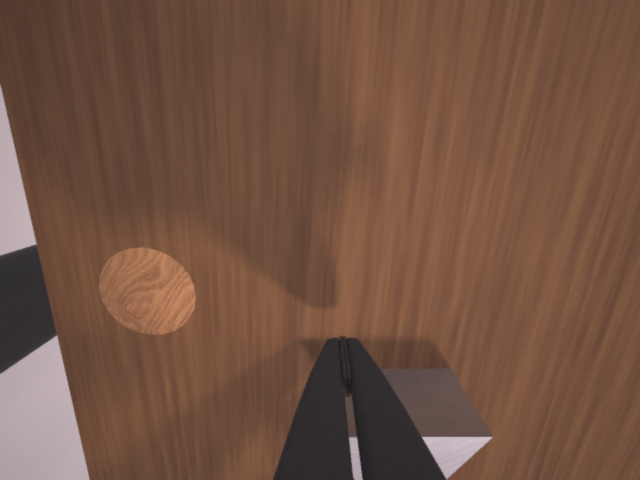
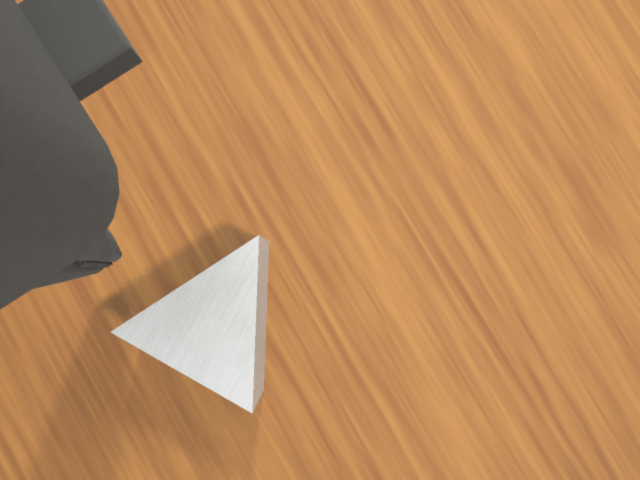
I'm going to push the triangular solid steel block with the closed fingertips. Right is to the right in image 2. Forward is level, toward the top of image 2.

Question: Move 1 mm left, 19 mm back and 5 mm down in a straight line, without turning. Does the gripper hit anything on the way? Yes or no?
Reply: No
